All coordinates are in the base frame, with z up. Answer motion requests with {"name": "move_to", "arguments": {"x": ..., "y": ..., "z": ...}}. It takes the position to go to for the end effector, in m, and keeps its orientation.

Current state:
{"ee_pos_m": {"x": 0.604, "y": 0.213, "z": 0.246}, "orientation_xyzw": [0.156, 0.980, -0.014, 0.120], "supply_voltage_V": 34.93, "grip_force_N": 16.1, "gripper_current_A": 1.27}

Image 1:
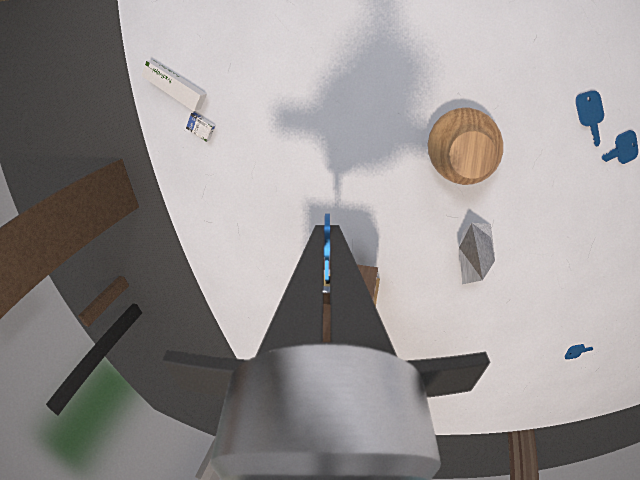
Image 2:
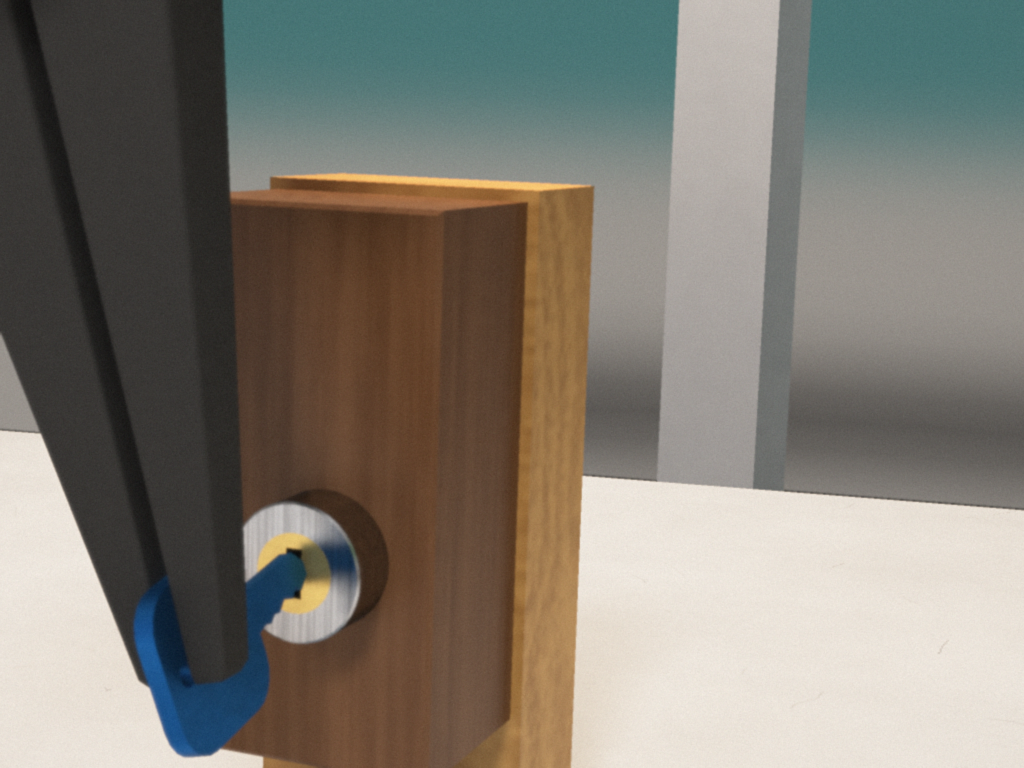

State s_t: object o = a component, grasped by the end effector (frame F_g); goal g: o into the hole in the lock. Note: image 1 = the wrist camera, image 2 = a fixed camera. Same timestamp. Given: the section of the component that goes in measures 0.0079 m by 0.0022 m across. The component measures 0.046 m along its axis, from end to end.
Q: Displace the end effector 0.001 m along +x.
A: {"name": "move_to", "arguments": {"x": 0.605, "y": 0.213, "z": 0.246}}
